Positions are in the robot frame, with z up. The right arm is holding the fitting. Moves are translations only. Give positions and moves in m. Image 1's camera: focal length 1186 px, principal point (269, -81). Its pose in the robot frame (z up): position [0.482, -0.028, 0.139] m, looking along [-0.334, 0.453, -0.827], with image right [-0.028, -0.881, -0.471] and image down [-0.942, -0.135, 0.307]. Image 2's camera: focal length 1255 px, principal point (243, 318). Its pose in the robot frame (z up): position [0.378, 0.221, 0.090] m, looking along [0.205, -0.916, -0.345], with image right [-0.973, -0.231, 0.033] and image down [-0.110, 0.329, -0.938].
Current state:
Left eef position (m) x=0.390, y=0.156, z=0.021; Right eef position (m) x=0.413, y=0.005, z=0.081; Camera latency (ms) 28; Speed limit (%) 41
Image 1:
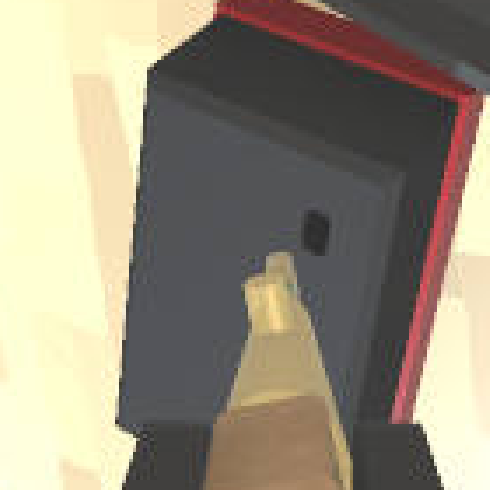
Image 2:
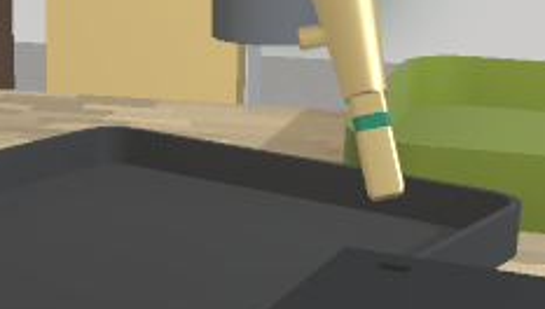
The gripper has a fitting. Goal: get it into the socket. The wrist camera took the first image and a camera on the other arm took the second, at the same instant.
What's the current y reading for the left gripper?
0.156
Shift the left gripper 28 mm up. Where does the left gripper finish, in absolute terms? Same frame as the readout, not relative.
x=0.390, y=0.156, z=0.049
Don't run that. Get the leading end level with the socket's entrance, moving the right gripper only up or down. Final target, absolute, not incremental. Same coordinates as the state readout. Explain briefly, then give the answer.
Now at x=0.413, y=0.005, z=0.081
Move by x=0.000, y=0.000, z=-0.011
x: 0.413 + 0.000 = 0.413
y: 0.005 + 0.000 = 0.005
z: 0.081 - 0.011 = 0.070
So: x=0.413, y=0.005, z=0.070
